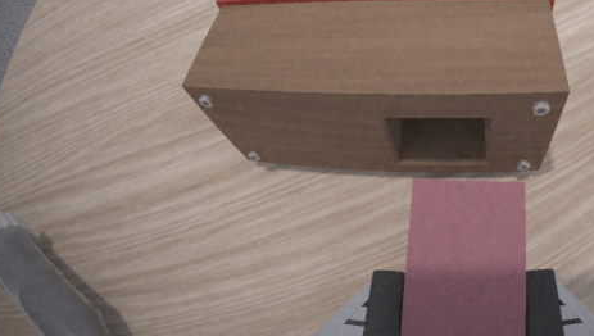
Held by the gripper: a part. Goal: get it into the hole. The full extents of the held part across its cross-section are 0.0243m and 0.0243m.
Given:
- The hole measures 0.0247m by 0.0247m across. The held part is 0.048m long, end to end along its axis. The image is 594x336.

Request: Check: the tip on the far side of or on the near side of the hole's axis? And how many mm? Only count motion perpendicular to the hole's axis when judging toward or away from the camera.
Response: 2.9 mm to the far side
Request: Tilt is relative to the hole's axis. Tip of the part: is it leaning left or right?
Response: Right.
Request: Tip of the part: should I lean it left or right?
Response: Left.
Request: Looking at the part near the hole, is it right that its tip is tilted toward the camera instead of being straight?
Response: Yes
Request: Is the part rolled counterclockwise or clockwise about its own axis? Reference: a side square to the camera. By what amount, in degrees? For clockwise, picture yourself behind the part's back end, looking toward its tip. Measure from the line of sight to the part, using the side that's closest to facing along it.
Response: 0°
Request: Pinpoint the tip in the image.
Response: (468, 193)
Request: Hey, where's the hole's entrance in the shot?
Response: (439, 144)
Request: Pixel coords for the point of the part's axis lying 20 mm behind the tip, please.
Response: (465, 273)
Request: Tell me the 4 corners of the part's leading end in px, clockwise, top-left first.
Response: (413, 178), (525, 181), (512, 203), (423, 201)
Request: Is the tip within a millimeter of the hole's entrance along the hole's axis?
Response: No
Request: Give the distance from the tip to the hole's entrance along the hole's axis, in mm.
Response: 12.2
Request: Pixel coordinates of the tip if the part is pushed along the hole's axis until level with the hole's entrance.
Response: (468, 149)
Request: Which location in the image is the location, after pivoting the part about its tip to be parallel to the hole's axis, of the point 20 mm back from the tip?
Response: (469, 272)
